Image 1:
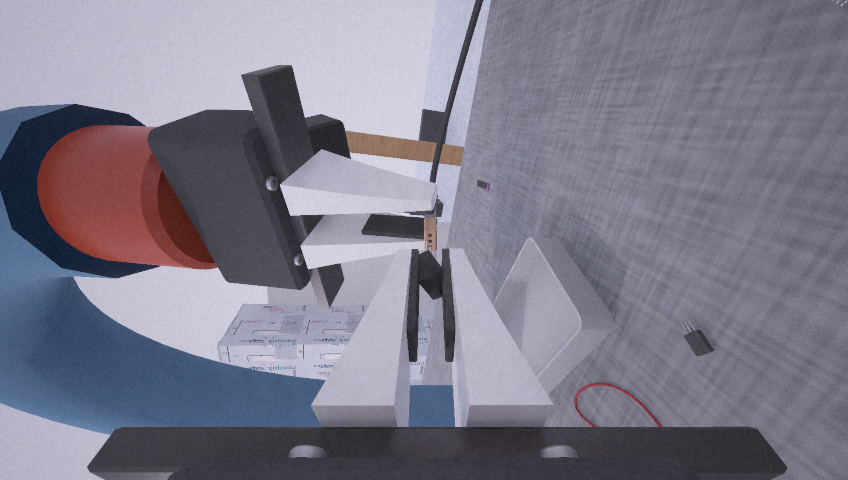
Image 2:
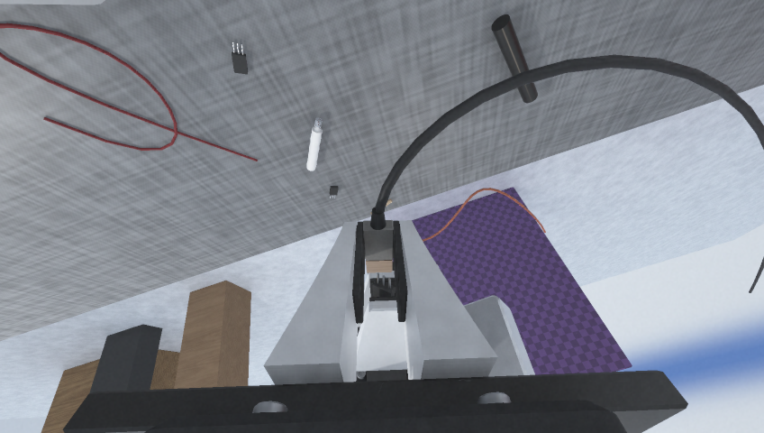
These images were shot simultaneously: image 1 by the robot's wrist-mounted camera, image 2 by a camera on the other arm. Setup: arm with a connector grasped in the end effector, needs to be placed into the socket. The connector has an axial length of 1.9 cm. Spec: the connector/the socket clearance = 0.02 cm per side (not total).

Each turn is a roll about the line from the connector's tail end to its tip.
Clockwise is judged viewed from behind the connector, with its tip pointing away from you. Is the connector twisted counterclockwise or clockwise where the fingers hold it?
Counterclockwise

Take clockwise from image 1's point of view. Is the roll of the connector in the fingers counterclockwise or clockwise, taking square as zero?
Counterclockwise

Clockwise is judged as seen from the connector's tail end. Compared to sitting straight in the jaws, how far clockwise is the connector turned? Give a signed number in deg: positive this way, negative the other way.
-29.9

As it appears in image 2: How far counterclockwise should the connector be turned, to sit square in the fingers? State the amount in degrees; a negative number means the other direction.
+29.9

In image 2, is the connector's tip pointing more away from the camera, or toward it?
Toward
